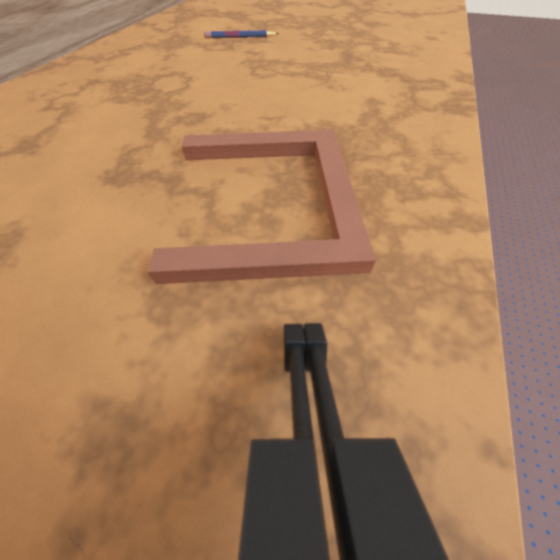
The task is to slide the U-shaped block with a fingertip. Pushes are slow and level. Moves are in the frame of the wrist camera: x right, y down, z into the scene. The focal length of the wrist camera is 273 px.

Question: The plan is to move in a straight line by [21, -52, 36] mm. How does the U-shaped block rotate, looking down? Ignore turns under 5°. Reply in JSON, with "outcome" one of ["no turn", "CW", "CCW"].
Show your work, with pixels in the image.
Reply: The push goes from [302, 337] to [333, 238].
In the image, it goes mostly up.
The center of mass is at [284, 191].
The push's line passes right of the center of mass.
Pushing up, right of the center of mass, turns it counterclockwise.
Answer: {"outcome": "CCW"}
